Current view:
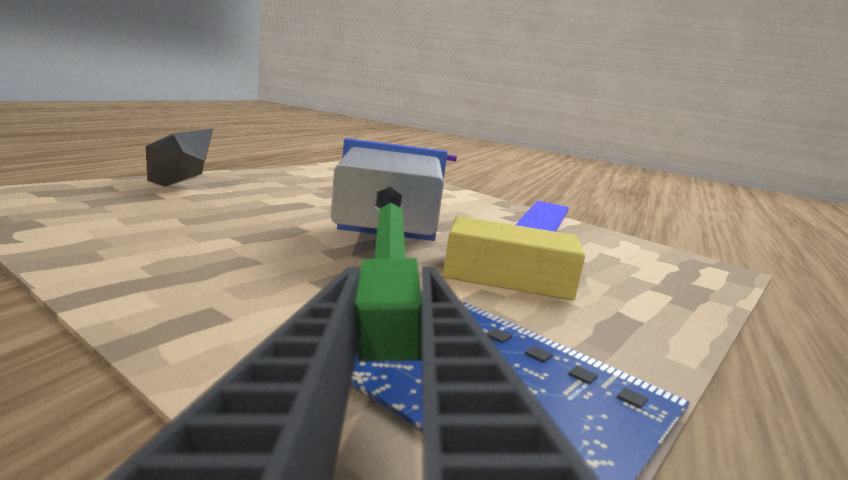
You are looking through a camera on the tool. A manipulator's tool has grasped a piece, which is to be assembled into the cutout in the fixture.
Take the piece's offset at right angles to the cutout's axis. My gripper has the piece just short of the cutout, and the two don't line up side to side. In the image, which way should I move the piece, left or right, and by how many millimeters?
Left, 1.6 mm
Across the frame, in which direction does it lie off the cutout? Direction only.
right
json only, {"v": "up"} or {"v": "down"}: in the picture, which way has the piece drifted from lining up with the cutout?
{"v": "down"}
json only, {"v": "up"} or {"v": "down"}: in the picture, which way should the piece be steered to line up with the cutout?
{"v": "up"}
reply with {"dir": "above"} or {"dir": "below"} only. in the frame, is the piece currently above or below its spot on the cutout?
{"dir": "below"}
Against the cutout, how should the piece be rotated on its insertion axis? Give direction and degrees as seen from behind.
Clockwise 7°
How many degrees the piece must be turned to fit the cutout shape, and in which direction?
7° clockwise
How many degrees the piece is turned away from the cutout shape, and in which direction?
7° counterclockwise
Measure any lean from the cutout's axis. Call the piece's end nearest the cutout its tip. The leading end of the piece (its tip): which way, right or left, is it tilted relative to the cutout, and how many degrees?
Left, 3°
